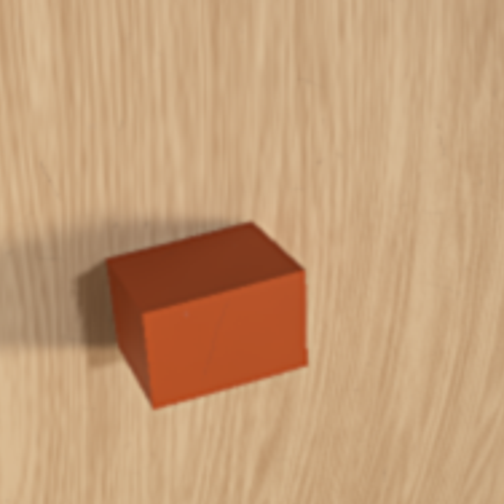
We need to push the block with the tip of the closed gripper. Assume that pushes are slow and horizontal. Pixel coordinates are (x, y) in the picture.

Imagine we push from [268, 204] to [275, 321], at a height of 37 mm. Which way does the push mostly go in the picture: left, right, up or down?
down

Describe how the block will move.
It slides, and turns clockwise by about 35° (seen from above).
